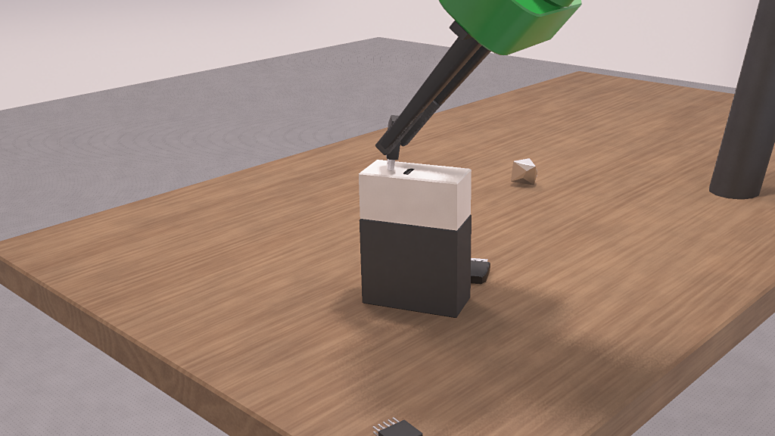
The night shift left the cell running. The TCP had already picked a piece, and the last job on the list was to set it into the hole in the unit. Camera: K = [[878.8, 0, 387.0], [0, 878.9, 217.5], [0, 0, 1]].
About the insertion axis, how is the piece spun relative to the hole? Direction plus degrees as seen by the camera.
CCW 25°
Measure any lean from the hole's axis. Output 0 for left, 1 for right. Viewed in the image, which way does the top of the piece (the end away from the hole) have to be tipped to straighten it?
0
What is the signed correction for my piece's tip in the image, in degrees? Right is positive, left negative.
8°
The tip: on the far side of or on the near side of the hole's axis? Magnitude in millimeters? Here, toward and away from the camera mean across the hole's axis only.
Unclear from this view: somewhere between 2 mm to the far side and 13 mm to the far side. A closer look or another angle would help.
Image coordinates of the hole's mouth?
(408, 171)
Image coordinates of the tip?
(389, 167)
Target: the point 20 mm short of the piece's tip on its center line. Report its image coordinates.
(393, 140)
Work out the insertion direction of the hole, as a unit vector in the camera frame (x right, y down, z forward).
[0.02, 0.93, 0.36]
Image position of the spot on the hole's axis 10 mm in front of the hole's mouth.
(408, 157)
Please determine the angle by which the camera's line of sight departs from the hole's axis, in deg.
72
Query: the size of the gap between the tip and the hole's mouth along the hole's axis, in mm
1
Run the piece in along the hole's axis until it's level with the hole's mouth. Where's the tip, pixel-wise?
(389, 169)
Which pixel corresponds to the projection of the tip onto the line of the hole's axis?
(408, 169)
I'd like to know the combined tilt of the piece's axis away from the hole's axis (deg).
8
